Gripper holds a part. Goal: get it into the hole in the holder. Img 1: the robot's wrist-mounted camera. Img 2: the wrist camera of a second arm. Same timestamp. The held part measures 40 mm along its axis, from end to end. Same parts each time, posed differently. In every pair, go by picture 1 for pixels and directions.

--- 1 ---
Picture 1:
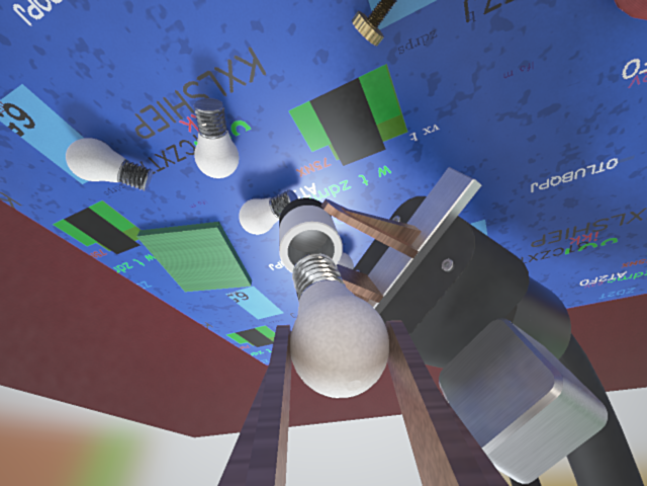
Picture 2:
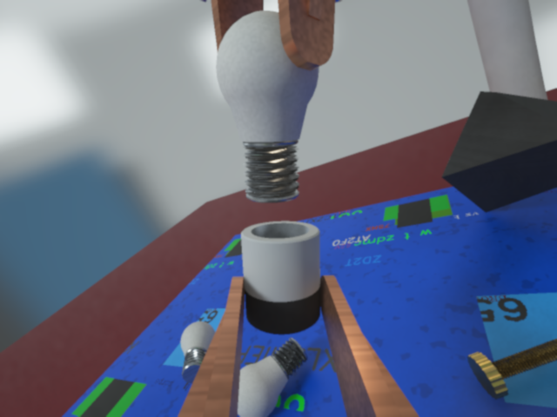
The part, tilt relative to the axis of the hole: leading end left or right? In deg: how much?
Left, 5 deg

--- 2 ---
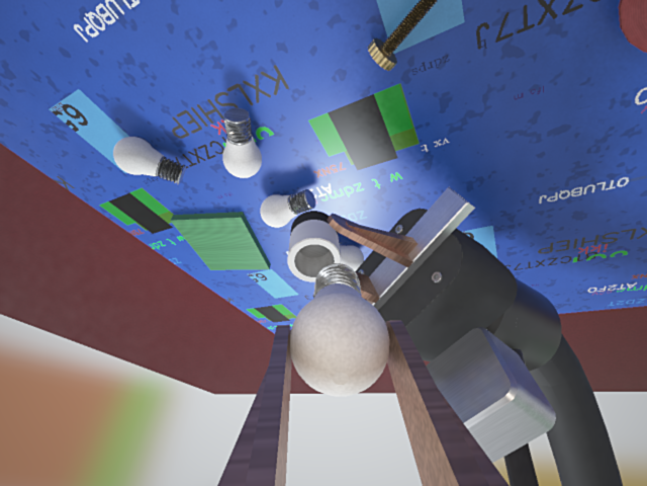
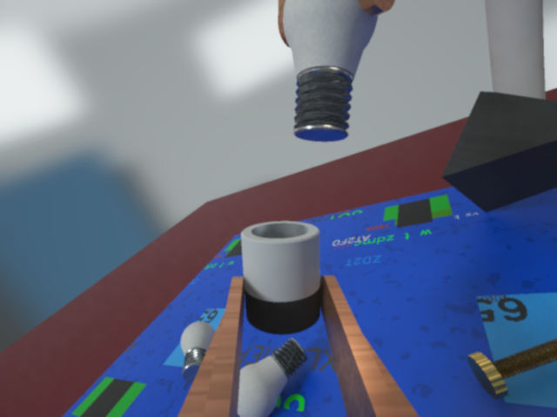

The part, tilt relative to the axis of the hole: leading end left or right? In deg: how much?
Right, 3 deg

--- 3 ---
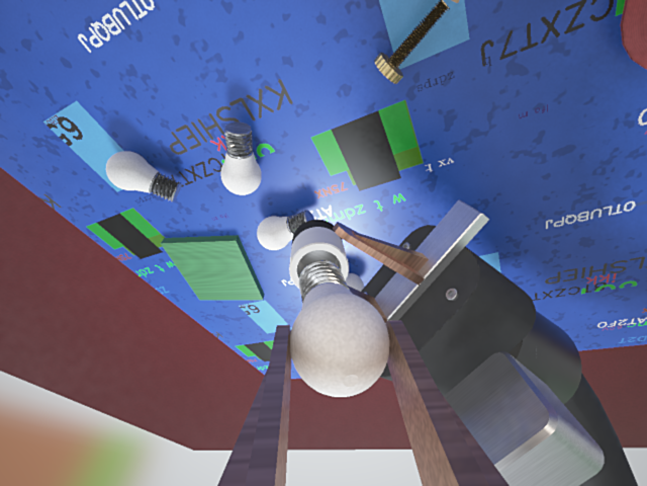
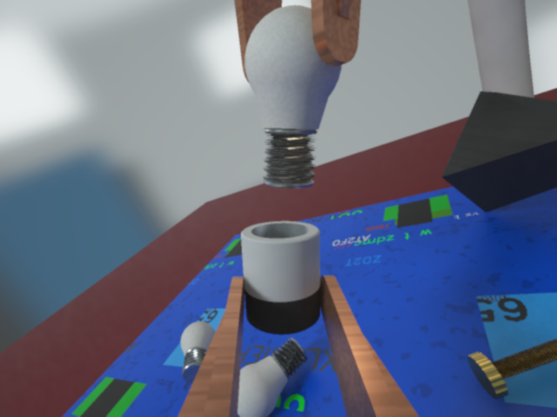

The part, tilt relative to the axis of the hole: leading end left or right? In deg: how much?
Left, 6 deg

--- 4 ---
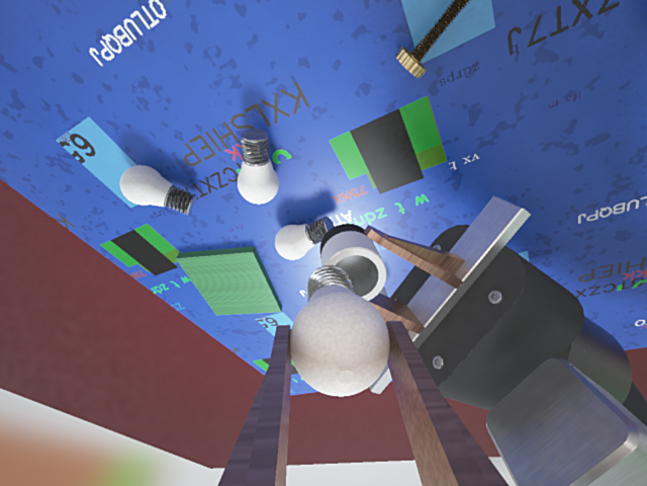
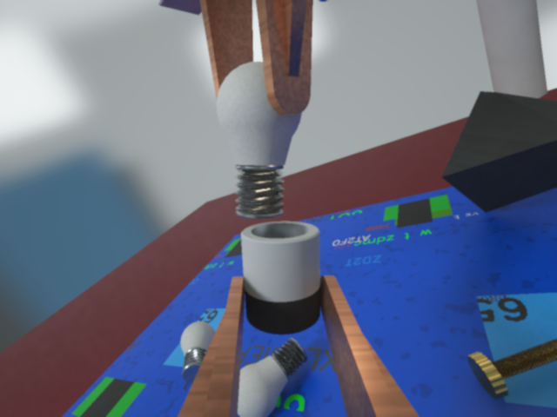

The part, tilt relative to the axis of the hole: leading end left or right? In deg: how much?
Left, 2 deg
